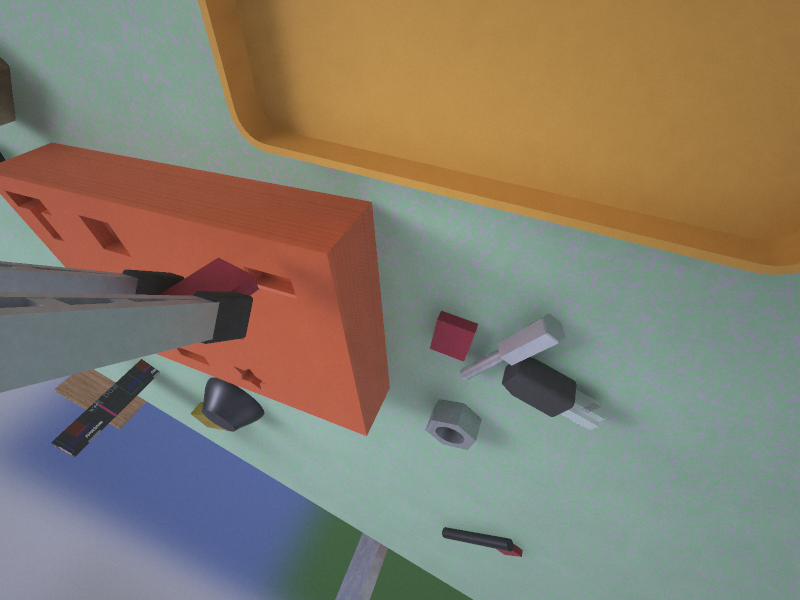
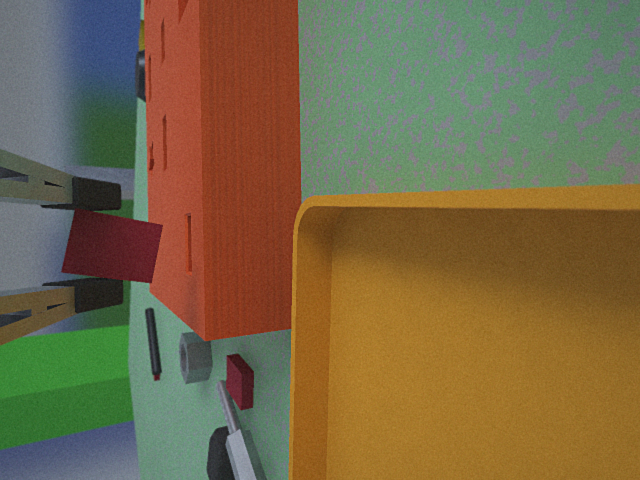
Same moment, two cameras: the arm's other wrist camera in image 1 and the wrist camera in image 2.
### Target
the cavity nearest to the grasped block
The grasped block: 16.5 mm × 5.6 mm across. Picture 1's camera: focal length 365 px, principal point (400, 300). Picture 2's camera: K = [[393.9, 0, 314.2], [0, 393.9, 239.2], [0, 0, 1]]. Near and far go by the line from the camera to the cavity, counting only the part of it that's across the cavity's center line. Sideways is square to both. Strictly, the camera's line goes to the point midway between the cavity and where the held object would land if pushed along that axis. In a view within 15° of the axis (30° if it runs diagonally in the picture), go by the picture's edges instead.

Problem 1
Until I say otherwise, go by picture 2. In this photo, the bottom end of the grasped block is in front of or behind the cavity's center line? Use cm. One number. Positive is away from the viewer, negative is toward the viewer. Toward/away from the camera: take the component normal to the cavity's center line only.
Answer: -1.52

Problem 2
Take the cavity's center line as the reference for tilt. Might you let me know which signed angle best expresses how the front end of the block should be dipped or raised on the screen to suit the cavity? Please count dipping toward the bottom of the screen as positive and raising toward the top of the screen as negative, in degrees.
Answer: -12°

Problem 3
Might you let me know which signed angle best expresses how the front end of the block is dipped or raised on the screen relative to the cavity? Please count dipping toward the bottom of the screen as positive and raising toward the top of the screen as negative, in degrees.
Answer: +12°
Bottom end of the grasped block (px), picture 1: (238, 272)
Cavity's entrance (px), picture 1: (270, 282)
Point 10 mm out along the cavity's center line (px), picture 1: (252, 301)
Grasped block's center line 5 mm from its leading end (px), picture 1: (225, 282)
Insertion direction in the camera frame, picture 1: [0.37, -0.67, 0.65]
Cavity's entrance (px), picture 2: (188, 244)
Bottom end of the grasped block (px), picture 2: (155, 253)
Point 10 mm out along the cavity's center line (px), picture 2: (156, 244)
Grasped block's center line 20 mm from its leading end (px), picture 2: (74, 241)
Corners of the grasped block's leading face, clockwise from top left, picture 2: (159, 225), (163, 224), (151, 283), (148, 281)
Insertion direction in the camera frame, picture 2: [0.87, -0.02, 0.49]
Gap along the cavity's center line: 1.21 cm
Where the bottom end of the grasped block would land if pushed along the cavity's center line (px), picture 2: (199, 252)
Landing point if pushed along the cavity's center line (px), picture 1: (262, 250)

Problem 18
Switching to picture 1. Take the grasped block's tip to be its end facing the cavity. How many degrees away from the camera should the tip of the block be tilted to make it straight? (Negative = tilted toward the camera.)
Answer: 8°

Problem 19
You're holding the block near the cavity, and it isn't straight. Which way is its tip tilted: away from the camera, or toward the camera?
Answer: toward
